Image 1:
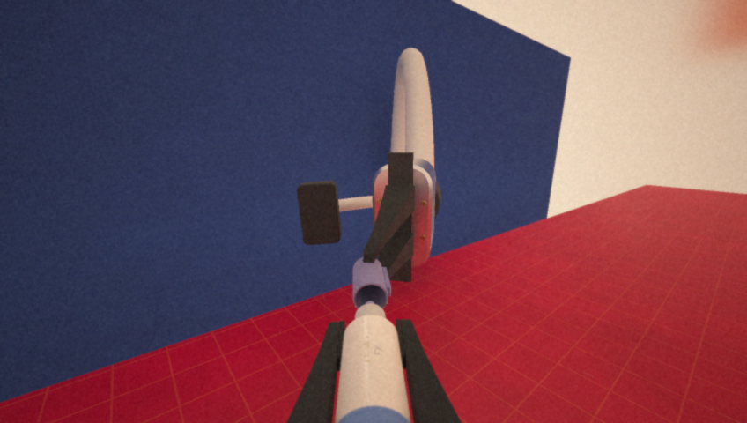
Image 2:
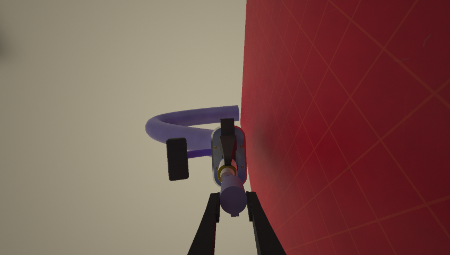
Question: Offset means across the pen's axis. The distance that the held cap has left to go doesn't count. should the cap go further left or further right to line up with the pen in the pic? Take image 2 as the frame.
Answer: further left
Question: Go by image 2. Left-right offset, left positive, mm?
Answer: -4.4 mm
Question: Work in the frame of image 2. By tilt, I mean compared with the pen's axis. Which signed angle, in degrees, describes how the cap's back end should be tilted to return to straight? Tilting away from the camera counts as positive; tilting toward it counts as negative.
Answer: +3°
